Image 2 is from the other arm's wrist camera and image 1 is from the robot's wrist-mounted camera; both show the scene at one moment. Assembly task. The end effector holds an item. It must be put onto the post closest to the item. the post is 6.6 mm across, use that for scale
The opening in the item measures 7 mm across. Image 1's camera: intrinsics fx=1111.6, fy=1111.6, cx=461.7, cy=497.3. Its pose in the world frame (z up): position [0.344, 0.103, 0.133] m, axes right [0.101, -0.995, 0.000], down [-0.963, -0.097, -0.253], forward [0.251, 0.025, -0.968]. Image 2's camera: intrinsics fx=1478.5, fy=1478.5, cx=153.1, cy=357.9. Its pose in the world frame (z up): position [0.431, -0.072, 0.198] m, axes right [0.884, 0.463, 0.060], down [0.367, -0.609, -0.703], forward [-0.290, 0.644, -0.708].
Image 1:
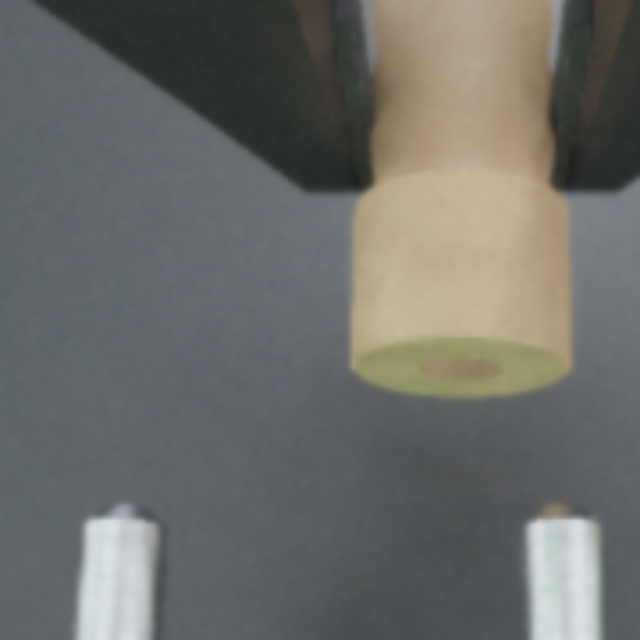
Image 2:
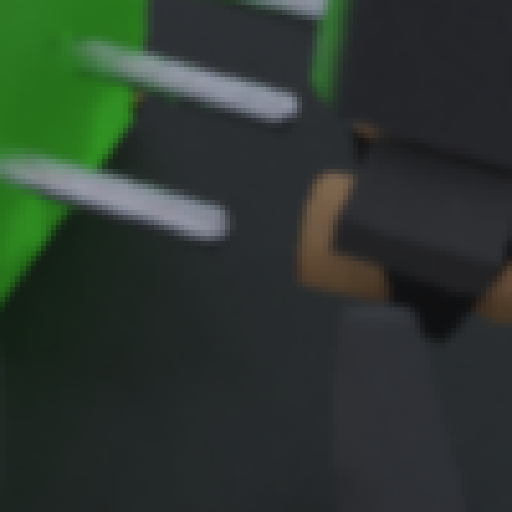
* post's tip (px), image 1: [562, 509]
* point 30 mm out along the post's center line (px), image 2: [409, 288]
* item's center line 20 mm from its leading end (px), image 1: [462, 145]

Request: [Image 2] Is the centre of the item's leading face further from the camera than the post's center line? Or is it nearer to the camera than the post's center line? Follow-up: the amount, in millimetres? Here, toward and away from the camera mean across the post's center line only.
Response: 7 mm further

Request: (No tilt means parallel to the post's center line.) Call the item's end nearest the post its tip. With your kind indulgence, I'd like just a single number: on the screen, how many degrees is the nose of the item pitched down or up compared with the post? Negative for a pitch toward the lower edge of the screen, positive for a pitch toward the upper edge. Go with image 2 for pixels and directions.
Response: -4°

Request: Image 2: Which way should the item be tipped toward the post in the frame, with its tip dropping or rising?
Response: rising

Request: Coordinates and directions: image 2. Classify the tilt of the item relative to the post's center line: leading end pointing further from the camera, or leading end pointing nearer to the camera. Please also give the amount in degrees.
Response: 4° further

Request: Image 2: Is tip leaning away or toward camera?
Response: away
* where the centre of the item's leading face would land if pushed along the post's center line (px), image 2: [243, 207]
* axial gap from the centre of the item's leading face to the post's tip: 12 mm
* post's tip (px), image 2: [227, 233]
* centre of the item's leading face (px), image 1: [461, 369]
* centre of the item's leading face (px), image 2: [314, 228]
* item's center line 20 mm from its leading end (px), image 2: [436, 255]
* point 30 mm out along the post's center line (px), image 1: [554, 174]
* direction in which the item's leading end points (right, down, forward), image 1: [0.00, 0.99, -0.16]
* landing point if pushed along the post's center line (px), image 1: [461, 511]
